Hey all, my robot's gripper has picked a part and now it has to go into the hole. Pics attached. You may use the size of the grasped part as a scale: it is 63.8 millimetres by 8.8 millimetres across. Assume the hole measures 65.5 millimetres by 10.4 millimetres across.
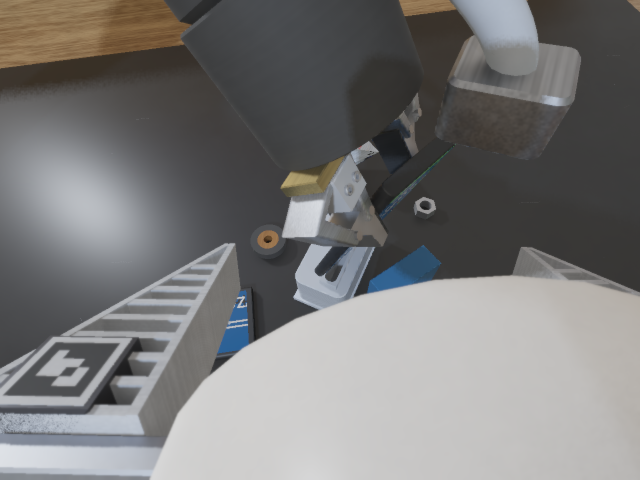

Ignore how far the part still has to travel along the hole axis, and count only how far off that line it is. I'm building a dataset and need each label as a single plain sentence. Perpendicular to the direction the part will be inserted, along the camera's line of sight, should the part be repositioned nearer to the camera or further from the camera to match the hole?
It should be repositioned further from the camera.
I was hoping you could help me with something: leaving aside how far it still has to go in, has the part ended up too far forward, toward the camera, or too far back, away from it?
forward
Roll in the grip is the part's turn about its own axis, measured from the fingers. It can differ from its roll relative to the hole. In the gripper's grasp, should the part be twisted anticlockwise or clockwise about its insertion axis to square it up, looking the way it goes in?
Anticlockwise
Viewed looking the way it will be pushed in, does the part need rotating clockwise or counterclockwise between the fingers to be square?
counterclockwise
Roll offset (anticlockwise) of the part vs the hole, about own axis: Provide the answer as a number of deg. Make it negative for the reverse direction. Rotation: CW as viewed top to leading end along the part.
-20
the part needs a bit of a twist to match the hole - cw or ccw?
ccw
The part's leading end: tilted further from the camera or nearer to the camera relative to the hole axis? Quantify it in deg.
Further, 8°
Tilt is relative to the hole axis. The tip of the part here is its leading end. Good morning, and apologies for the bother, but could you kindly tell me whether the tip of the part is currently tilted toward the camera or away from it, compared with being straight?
Away
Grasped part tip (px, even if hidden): [342, 250]
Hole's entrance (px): [344, 249]
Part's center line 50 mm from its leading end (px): [363, 227]
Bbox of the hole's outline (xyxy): [325, 219, 362, 281]
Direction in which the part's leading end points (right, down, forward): [-0.23, 0.31, 0.92]
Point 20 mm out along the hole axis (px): [345, 236]
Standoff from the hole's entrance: 3.7 mm
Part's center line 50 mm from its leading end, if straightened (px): [344, 216]
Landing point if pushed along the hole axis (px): [342, 252]
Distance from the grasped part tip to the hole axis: 3.9 mm
